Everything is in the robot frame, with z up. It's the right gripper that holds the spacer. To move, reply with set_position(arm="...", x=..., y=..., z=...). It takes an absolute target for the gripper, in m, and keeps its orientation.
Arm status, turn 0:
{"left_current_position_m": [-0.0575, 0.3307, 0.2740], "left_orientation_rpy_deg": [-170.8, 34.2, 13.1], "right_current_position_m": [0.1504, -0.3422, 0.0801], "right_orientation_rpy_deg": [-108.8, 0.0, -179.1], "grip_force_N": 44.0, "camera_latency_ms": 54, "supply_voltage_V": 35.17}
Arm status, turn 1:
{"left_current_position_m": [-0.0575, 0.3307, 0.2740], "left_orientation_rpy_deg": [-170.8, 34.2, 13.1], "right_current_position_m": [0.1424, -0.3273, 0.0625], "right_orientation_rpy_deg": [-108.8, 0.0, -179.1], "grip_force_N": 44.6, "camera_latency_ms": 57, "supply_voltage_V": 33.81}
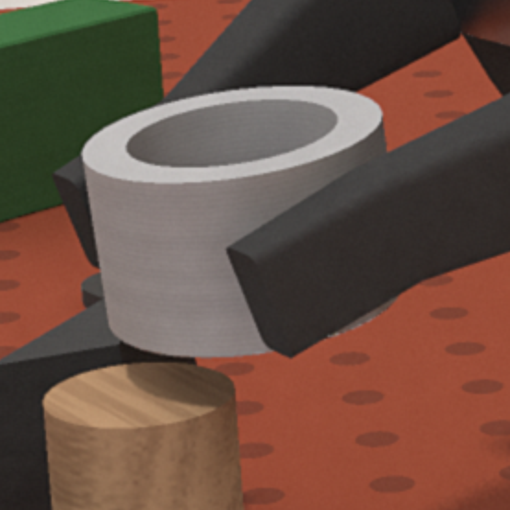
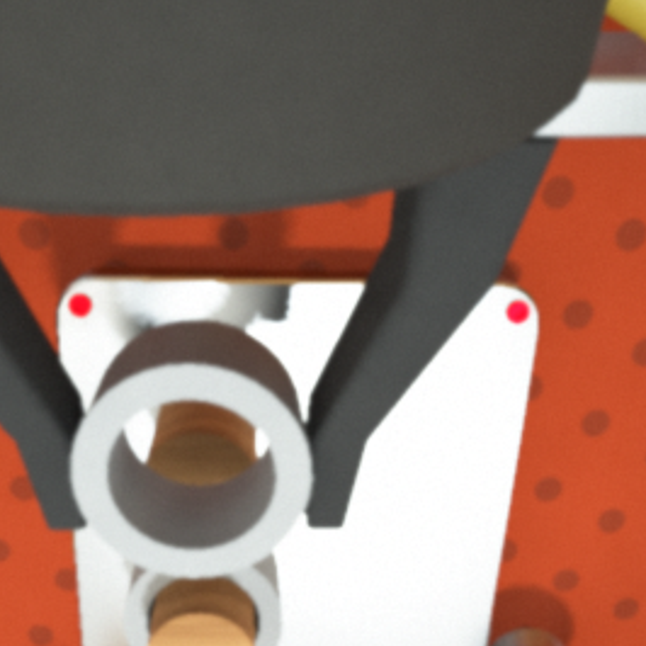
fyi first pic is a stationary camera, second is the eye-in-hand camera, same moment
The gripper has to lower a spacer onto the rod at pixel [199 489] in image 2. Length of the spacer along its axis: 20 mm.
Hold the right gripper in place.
set_position(arm="right", x=0.1424, y=-0.3273, z=0.0625)

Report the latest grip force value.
44.6 N

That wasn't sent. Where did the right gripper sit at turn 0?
[0.1504, -0.3422, 0.0801]

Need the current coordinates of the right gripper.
[0.1424, -0.3273, 0.0625]
